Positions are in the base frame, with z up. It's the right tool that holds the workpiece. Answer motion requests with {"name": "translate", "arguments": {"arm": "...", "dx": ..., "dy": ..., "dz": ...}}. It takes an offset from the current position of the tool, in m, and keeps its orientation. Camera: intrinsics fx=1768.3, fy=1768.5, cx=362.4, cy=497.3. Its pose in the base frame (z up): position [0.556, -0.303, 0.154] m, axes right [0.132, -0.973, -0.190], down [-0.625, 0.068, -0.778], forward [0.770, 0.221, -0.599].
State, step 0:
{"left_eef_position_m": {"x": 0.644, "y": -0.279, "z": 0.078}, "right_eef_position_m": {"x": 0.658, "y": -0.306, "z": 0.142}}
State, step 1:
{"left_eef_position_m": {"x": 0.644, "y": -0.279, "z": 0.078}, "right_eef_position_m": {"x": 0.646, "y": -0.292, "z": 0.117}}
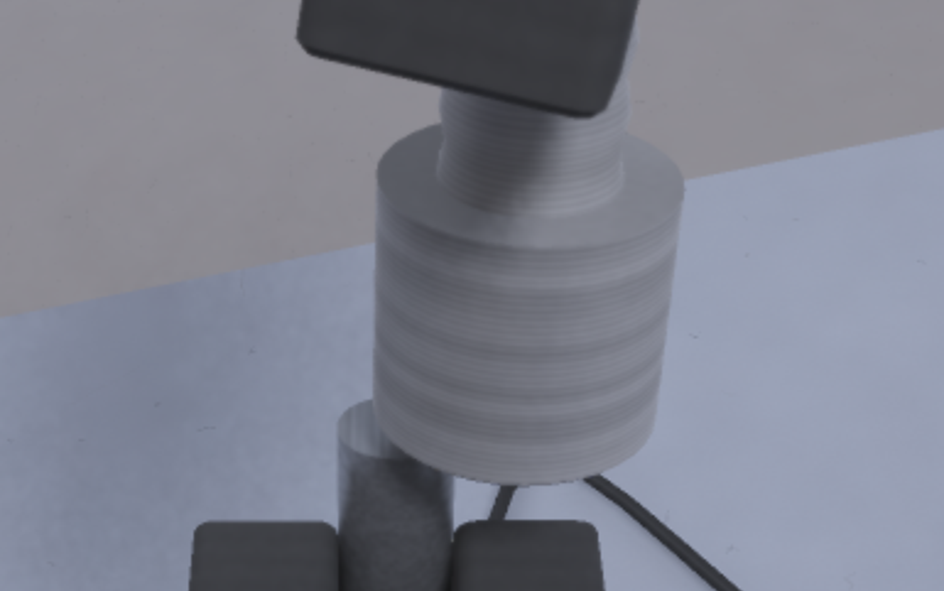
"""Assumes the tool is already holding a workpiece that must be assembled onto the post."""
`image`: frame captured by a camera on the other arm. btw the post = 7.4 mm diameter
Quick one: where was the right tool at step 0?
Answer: {"x": 0.658, "y": -0.306, "z": 0.142}
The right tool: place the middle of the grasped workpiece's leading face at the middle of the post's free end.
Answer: {"name": "translate", "arguments": {"arm": "right", "dx": 0.000, "dy": 0.007, "dz": -0.001}}
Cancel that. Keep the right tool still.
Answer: {"name": "translate", "arguments": {"arm": "right", "dx": 0.000, "dy": 0.000, "dz": 0.000}}
